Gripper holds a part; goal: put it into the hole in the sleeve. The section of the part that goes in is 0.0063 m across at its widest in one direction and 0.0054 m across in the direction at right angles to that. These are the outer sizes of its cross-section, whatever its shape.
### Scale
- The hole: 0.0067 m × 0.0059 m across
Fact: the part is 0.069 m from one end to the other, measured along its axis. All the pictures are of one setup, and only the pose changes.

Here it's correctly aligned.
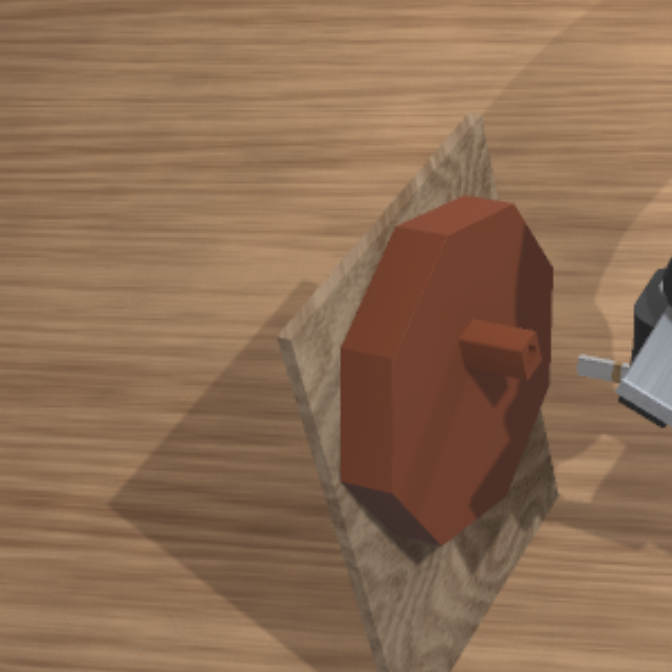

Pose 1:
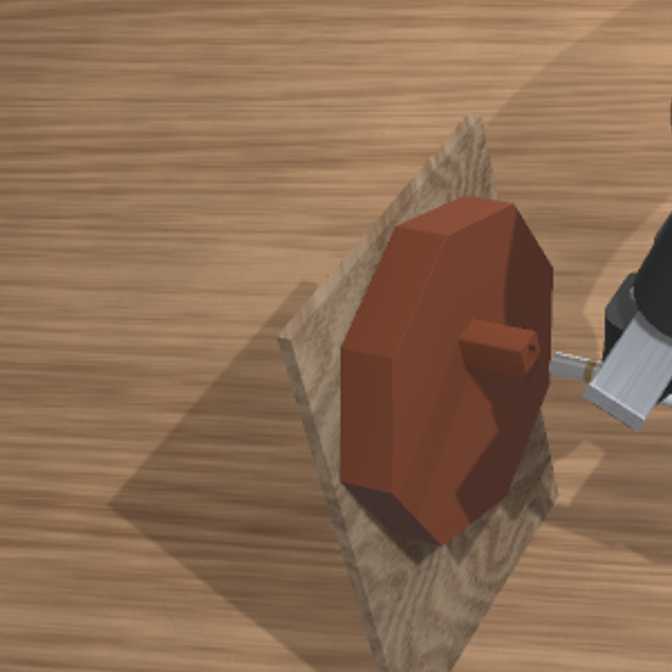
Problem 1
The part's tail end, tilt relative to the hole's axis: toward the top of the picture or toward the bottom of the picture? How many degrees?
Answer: 2° down
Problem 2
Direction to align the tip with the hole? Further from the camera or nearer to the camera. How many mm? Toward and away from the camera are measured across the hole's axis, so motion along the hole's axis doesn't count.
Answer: 1.4 mm nearer
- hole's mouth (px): (531, 356)
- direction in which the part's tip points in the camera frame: [-0.92, -0.16, 0.36]

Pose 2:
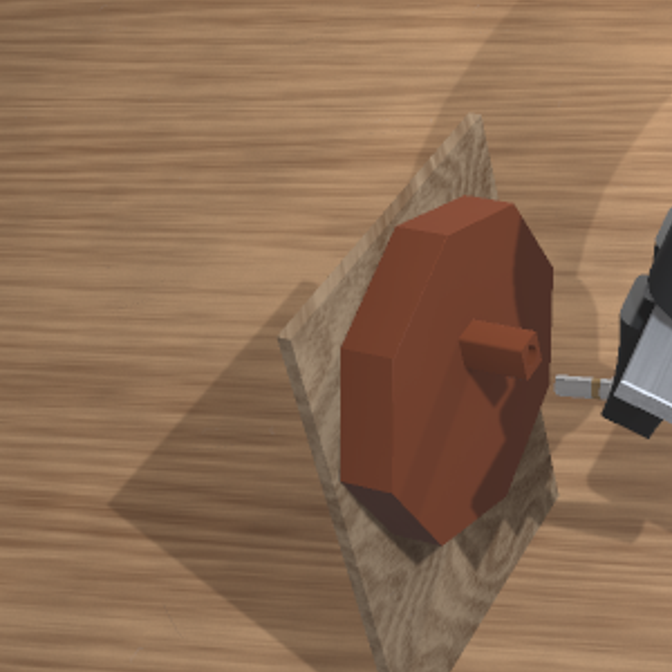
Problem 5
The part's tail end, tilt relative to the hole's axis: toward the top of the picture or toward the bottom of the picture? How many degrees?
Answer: 6° up
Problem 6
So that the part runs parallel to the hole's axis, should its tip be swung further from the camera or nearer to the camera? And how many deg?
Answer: 4° further
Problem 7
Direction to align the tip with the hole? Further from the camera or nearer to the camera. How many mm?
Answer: 0.6 mm further
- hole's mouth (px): (531, 356)
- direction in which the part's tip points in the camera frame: [-0.96, -0.04, 0.28]

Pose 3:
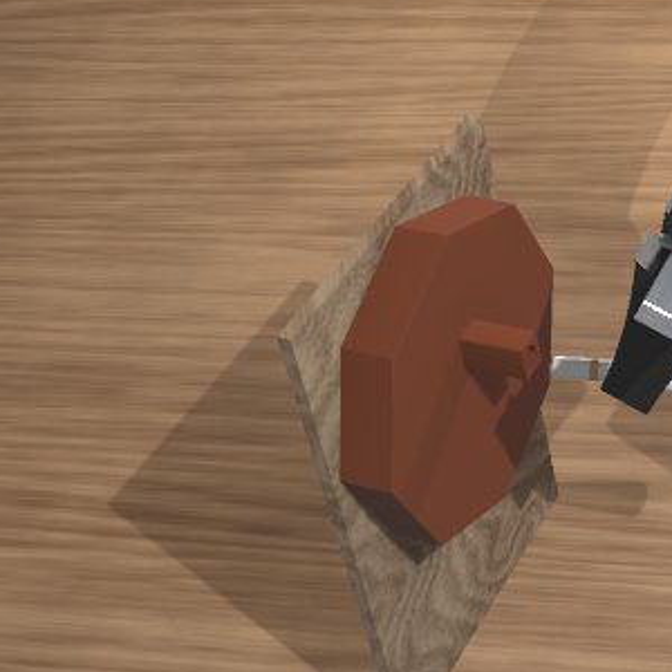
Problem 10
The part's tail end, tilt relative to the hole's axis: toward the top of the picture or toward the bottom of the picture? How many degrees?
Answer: 7° up
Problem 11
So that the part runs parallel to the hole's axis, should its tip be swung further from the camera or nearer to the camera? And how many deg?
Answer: 7° further
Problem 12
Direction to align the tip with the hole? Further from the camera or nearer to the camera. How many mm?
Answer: 2.1 mm nearer
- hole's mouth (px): (531, 356)
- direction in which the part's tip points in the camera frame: [-0.97, -0.04, 0.22]

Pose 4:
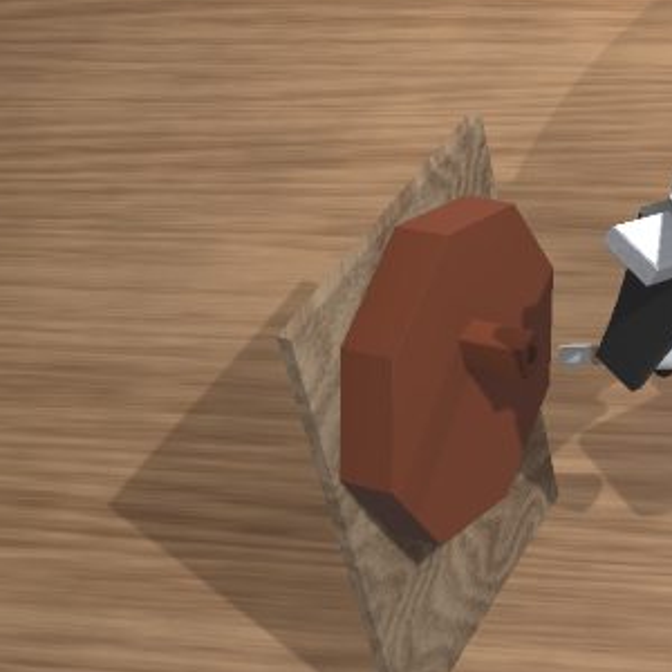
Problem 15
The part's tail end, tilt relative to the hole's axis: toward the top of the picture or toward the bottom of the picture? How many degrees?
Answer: 11° up
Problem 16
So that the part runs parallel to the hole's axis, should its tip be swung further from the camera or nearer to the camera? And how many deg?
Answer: 11° nearer
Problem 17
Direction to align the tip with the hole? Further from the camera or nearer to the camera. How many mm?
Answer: 1.4 mm further
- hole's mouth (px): (531, 356)
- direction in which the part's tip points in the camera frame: [-0.87, 0.09, 0.49]

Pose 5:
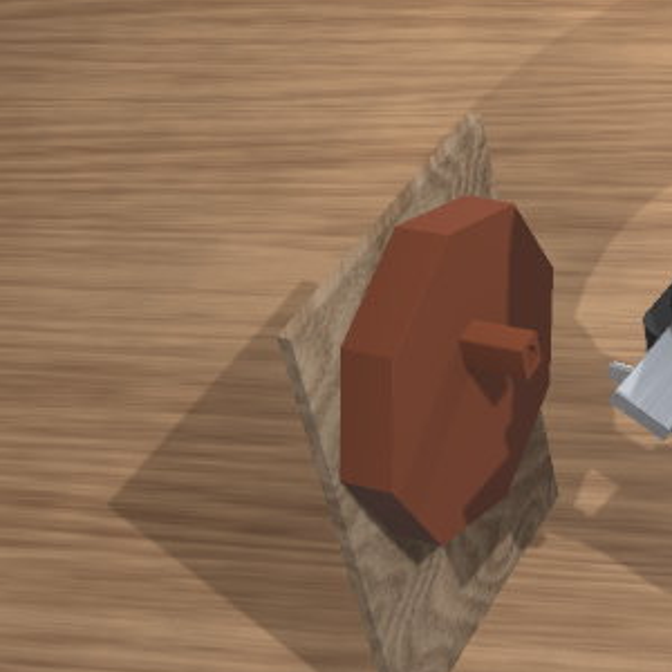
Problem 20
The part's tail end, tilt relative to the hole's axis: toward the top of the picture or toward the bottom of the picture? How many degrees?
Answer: 4° down
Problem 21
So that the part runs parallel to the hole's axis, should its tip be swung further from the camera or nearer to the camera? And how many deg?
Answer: 7° nearer
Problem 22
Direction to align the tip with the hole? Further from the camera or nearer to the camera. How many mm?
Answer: 2.0 mm nearer
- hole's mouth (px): (531, 356)
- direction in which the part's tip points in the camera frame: [-0.86, -0.18, 0.48]

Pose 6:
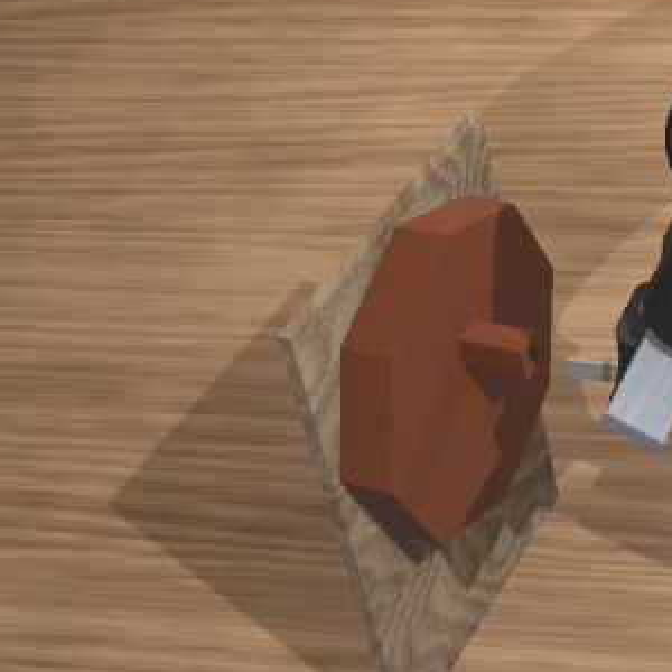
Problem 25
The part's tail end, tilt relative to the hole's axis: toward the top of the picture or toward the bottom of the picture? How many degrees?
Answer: 5° up
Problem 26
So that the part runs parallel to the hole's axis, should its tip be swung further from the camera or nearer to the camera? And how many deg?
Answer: 3° further
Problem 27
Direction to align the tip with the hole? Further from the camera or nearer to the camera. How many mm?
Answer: 0.9 mm nearer
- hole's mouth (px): (531, 356)
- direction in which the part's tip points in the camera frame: [-0.95, -0.06, 0.30]

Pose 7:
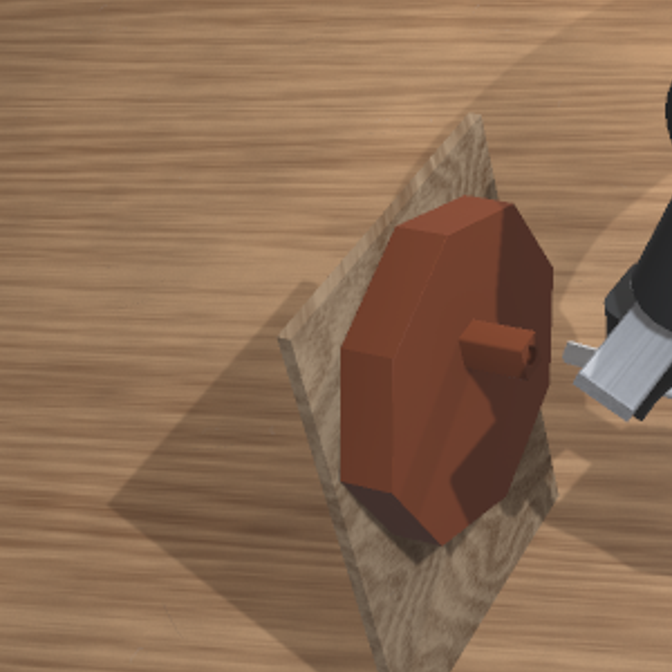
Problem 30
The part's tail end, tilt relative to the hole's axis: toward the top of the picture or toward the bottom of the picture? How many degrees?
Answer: 4° down
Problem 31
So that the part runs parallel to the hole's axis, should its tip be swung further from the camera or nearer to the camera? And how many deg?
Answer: 4° nearer
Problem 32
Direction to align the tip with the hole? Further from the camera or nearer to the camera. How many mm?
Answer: 1.2 mm nearer
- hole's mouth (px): (531, 356)
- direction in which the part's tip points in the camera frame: [-0.88, -0.19, 0.43]
